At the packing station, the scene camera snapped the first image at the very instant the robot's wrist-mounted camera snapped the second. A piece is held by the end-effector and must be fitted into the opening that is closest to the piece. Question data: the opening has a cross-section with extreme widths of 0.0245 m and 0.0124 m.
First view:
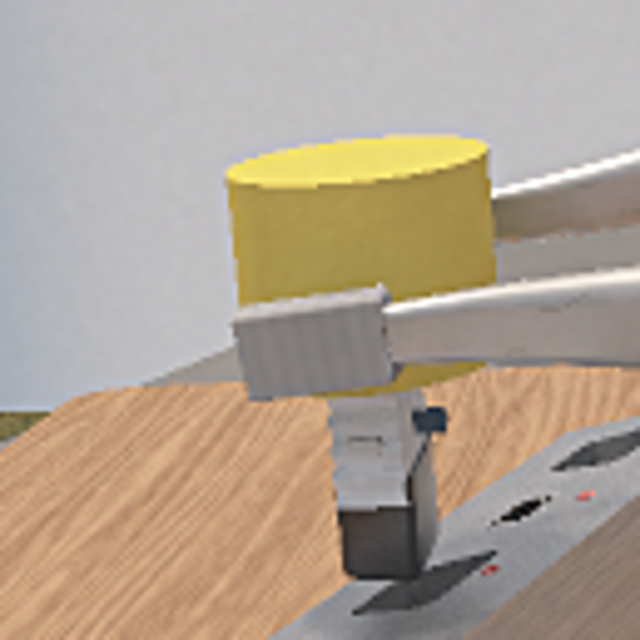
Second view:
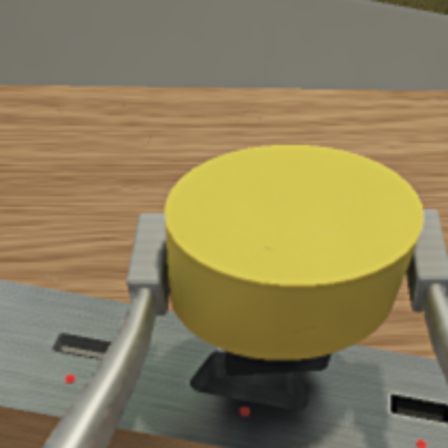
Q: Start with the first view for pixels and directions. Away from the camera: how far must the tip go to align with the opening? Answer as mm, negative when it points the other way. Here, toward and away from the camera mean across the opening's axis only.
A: -5.4

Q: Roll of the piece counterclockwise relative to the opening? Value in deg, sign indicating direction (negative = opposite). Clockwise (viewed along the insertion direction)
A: +15

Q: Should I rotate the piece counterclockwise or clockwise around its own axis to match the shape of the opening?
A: clockwise

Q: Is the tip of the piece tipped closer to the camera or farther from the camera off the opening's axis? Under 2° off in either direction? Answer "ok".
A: farther

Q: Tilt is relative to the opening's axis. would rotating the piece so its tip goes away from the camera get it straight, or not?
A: no

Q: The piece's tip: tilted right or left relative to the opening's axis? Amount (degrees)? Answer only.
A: 11° left
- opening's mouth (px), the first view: (422, 585)
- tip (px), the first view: (391, 559)
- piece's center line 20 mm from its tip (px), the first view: (377, 392)
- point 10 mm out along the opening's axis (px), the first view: (399, 503)
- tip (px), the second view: (274, 353)
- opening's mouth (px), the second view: (251, 377)
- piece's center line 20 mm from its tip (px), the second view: (282, 300)
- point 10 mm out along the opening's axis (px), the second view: (256, 345)
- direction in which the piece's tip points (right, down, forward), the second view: [-0.08, 0.60, 0.79]
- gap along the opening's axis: 3.1 mm
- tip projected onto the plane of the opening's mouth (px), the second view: (272, 363)
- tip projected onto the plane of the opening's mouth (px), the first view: (398, 583)
